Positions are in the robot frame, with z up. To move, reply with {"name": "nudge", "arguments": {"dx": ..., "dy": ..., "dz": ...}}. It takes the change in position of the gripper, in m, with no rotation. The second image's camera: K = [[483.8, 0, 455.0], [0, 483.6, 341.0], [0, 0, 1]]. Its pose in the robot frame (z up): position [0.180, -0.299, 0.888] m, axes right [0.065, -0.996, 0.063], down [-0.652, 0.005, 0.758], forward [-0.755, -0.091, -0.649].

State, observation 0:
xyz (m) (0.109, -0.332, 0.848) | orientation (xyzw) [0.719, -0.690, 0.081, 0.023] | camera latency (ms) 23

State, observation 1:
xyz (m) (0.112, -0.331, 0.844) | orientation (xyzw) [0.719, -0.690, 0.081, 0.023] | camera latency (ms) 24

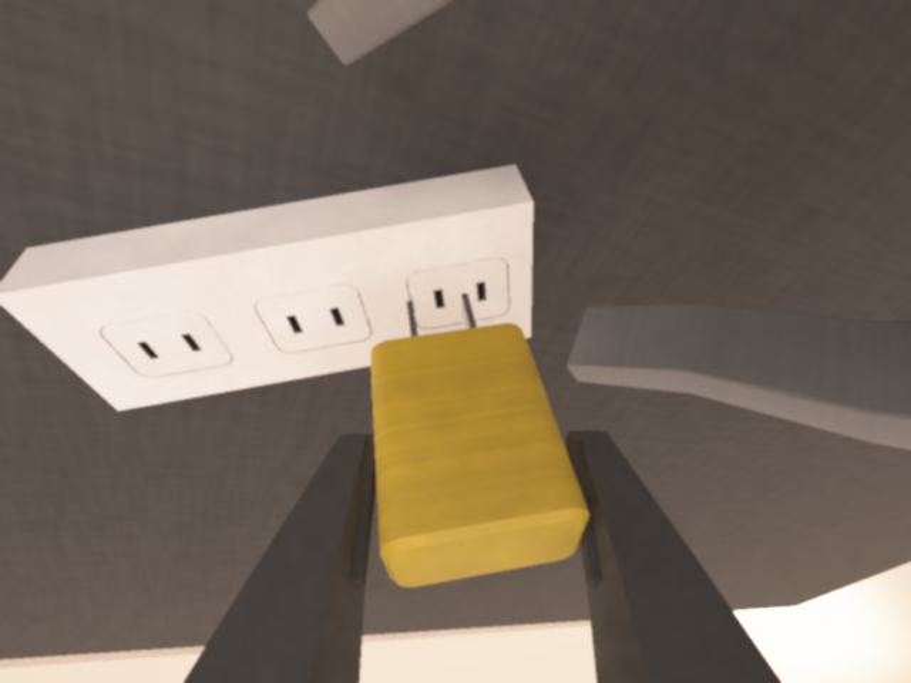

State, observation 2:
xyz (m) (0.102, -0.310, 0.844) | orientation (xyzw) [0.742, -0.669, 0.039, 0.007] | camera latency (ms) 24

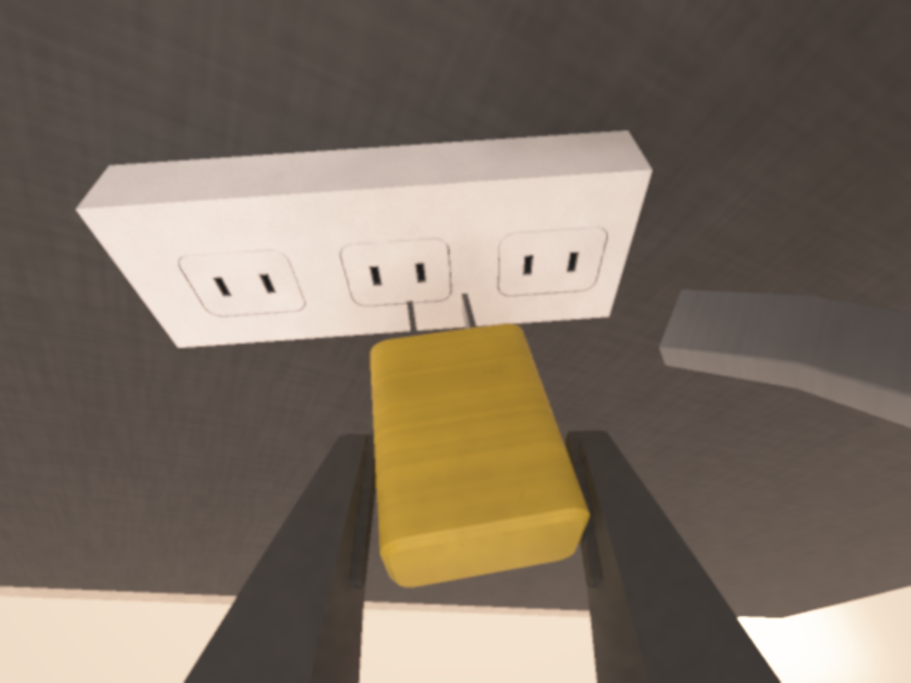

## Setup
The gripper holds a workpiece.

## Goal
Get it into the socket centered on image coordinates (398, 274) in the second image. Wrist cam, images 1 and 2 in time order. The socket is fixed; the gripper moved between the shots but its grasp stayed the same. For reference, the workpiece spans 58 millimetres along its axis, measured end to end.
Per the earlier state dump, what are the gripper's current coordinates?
(0.102, -0.310, 0.844)
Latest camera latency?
24 ms
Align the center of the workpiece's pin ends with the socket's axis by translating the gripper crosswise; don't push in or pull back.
{"name": "nudge", "arguments": {"dx": -0.011, "dy": 0.010, "dz": 0.000}}
